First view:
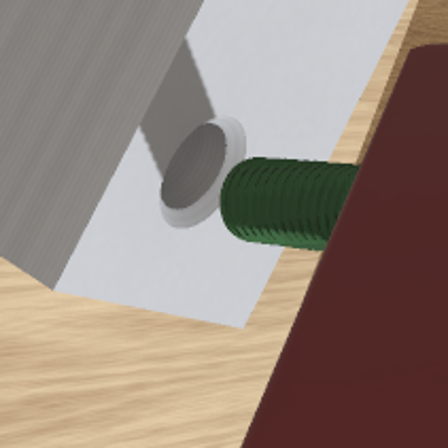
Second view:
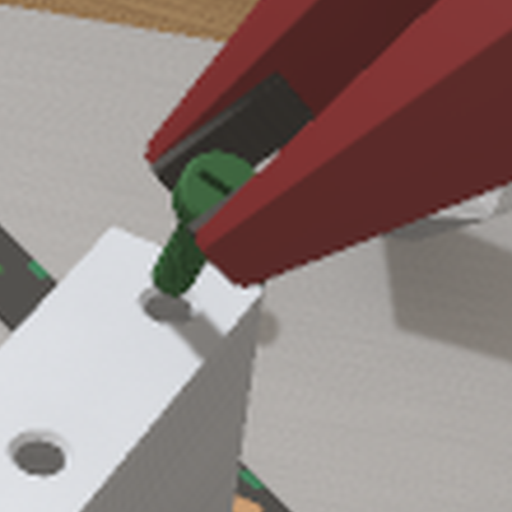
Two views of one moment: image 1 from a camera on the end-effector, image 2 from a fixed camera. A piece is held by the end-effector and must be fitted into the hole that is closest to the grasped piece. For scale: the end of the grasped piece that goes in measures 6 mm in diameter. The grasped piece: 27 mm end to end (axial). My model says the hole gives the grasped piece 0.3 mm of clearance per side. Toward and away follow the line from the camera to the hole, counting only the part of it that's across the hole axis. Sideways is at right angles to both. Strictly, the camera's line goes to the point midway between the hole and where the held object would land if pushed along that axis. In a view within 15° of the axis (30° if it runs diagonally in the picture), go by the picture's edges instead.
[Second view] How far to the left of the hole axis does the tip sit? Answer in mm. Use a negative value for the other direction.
0
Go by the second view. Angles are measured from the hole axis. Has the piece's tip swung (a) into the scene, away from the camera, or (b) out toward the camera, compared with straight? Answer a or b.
a
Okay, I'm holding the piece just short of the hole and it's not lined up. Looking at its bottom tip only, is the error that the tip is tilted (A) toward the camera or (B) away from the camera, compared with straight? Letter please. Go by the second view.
B
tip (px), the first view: (251, 199)
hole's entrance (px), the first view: (204, 172)
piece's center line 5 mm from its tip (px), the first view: (296, 203)
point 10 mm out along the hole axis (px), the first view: (309, 232)
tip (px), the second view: (171, 278)
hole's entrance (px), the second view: (169, 303)
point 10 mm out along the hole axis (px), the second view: (176, 247)
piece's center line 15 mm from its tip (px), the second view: (199, 230)
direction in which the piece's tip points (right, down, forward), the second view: [-0.20, 0.49, 0.85]
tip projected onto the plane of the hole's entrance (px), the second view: (168, 303)
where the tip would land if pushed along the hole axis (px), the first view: (205, 172)
